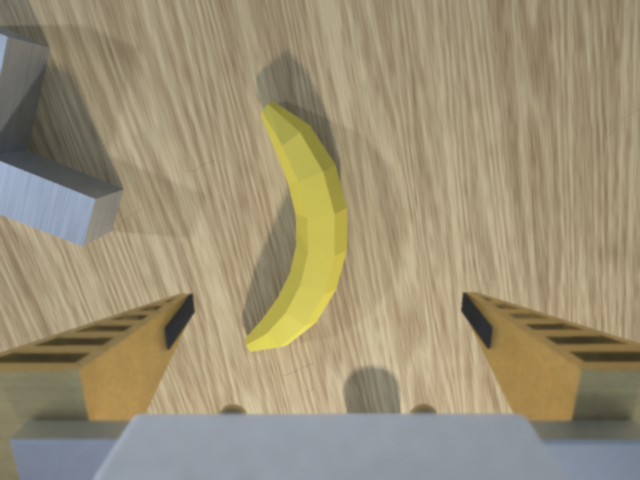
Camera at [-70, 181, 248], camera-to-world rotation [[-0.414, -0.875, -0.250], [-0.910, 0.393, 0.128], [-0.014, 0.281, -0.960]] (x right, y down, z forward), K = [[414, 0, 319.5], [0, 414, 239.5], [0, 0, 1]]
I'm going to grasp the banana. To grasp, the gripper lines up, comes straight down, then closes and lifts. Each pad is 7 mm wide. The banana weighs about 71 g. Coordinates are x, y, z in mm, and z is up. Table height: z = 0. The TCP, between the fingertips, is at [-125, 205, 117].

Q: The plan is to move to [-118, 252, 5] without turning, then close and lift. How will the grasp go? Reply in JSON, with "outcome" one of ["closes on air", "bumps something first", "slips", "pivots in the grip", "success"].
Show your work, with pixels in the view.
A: Open fingertips: [177, 244] and [326, 243]
Their height above the table: 5 mm
Way in: a finger hits the banana at [328, 255].
Answer: {"outcome": "bumps something first"}
